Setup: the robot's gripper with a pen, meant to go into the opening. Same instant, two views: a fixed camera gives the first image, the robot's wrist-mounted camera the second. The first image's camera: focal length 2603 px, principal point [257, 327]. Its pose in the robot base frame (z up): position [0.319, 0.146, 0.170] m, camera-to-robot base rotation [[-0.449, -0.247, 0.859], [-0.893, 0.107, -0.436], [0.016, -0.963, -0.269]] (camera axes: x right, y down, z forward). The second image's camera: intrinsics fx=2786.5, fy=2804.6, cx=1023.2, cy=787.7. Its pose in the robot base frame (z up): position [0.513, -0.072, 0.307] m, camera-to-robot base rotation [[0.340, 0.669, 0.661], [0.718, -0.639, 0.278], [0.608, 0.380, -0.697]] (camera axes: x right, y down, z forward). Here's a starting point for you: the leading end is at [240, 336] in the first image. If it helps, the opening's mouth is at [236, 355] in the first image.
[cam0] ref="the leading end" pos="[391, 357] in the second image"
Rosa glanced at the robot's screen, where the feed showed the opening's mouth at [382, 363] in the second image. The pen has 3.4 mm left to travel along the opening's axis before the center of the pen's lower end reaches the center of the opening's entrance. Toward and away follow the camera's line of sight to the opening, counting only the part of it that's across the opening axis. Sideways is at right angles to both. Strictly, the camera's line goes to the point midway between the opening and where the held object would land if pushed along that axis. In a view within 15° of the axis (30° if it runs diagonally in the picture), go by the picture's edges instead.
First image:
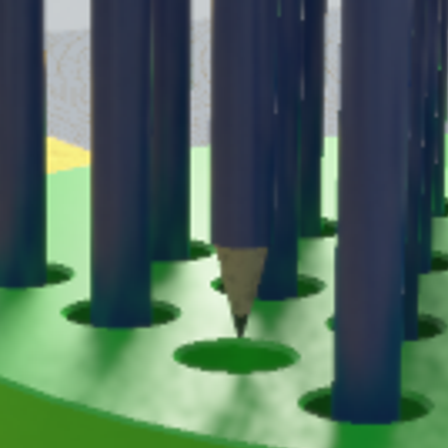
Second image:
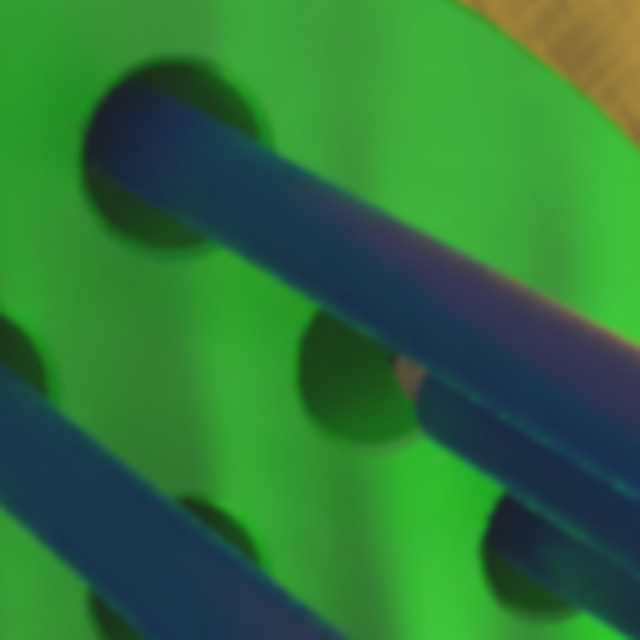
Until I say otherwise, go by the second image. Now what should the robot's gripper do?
It's lined up and straight, so push it straight in.
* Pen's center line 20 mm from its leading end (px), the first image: [242, 200]
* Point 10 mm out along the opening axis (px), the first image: [237, 288]
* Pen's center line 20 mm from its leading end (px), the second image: [491, 419]
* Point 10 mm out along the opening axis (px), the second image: [429, 392]
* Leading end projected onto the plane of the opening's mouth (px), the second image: [376, 347]
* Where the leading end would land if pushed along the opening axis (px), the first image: [239, 358]
